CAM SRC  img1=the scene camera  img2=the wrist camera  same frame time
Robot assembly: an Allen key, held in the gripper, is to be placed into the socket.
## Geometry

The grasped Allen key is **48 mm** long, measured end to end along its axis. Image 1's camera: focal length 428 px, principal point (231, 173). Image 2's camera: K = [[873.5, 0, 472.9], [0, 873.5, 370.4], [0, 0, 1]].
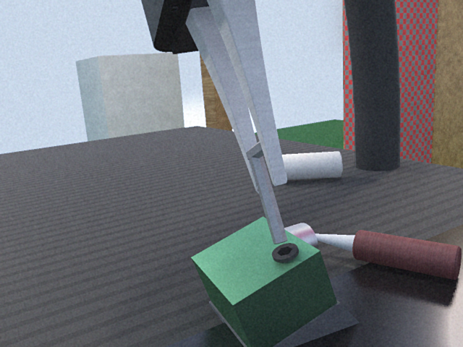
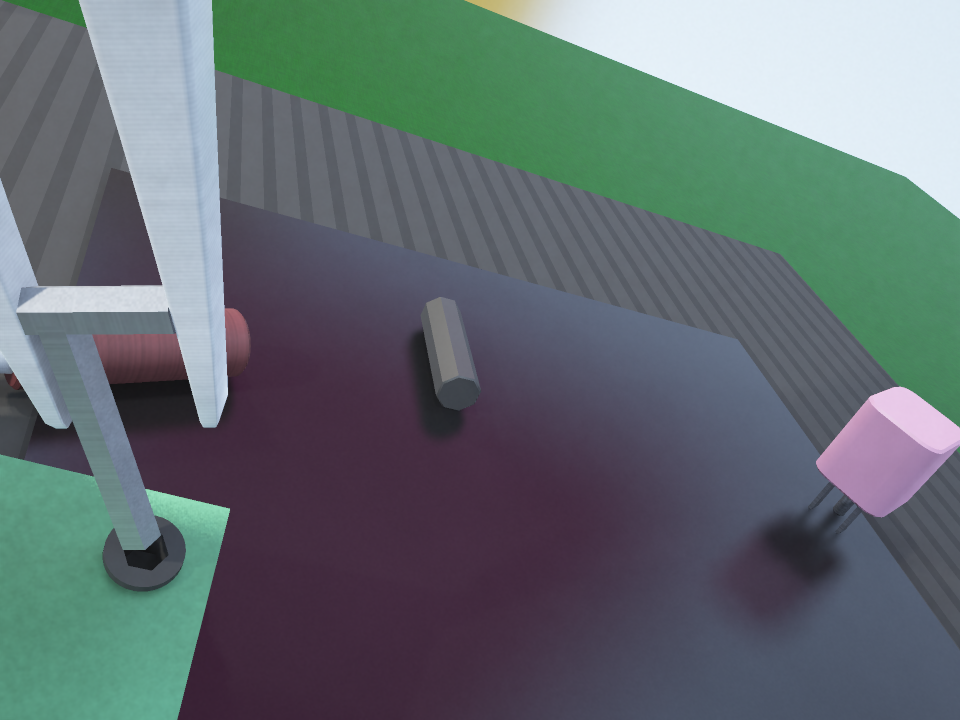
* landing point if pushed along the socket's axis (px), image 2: (137, 547)
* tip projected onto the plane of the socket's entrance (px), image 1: (283, 249)
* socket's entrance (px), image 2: (145, 549)
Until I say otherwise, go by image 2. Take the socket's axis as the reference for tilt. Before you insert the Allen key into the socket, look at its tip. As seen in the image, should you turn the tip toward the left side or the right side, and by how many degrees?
The left side, 23 degrees
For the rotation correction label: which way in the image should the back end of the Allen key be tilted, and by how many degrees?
Right, 23°
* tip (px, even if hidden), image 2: (140, 537)
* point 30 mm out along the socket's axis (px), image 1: (264, 196)
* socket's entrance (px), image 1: (284, 251)
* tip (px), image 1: (280, 242)
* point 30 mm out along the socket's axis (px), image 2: (170, 462)
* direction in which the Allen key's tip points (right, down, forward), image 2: [0.00, 0.78, 0.63]
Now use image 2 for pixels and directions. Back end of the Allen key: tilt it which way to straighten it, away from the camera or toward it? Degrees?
Toward the camera, 15°
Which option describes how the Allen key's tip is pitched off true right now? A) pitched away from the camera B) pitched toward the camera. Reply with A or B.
B
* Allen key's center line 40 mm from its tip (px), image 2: (66, 336)
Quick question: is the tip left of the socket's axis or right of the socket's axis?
left
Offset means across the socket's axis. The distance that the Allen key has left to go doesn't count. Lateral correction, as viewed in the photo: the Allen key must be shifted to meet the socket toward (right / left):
Right
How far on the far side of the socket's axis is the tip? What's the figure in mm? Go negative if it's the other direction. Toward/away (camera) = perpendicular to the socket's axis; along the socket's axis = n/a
0
